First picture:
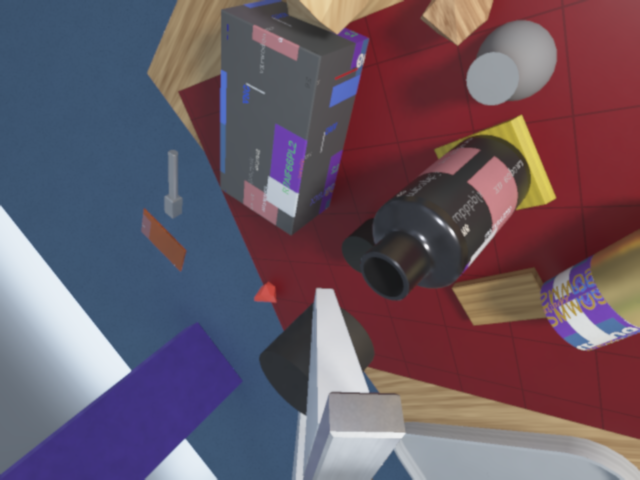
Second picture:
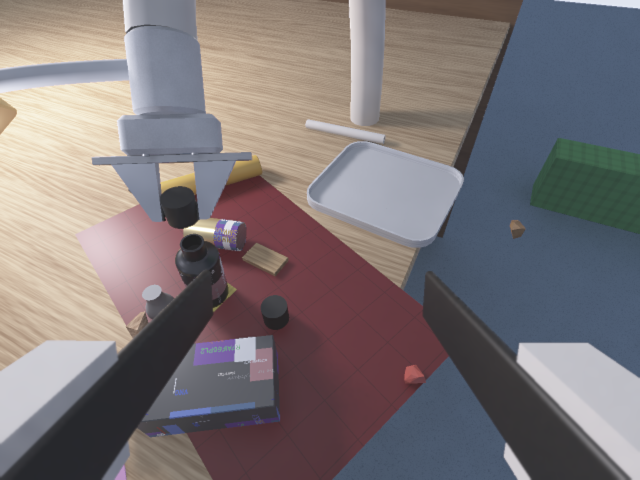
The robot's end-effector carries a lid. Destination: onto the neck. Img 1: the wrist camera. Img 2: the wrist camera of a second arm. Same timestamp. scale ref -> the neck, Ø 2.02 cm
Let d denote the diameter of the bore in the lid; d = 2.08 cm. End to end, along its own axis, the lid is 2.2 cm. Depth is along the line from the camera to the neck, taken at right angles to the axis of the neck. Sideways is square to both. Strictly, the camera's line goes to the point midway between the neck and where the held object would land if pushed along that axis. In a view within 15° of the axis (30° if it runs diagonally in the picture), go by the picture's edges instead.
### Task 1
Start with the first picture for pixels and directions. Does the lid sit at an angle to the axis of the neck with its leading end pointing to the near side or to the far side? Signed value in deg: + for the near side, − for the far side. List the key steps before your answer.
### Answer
Leading end at (340, 333)
20 mm back along its center line: (297, 380)
If it were straight, that would be at (295, 378)
The difference has a component of 0.3 px to the near side
At about 1.3 px/mm, that's 0.3 / 1.3 = 0.2 mm
Its tail end leans asin(0.2 / 20) = 1° that way, so its leading end points to the far side
Final answer: -1
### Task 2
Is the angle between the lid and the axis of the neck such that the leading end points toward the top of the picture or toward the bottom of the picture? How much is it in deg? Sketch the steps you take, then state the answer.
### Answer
Leading end at (340, 333)
20 mm back along its center line: (297, 380)
If it were straight, that would be at (295, 378)
The difference has a component of 2.7 px toward the bottom of the picture
At about 3.69 px/mm, that's 2.7 / 3.69 = 0.7 mm
Its tail end leans asin(0.7 / 20) = 2° that way, so its leading end points toward the top of the picture
Final answer: up, 2°
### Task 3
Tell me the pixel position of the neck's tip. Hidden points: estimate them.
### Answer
(382, 277)
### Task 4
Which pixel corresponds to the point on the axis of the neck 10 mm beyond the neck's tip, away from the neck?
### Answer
(365, 294)
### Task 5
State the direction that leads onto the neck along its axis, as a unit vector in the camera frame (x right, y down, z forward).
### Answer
[0.65, -0.51, 0.57]
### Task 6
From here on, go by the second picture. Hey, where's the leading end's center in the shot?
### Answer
(183, 217)
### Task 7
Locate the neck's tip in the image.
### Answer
(191, 242)
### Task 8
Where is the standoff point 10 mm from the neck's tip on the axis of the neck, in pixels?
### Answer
(189, 234)
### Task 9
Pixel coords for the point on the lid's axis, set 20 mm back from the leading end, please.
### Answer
(177, 199)
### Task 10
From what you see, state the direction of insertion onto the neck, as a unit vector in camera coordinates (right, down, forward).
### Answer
[-0.05, 0.63, 0.78]
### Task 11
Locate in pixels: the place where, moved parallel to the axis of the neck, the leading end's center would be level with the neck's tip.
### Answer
(191, 239)
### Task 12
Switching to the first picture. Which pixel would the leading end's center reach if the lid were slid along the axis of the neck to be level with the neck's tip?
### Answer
(390, 281)
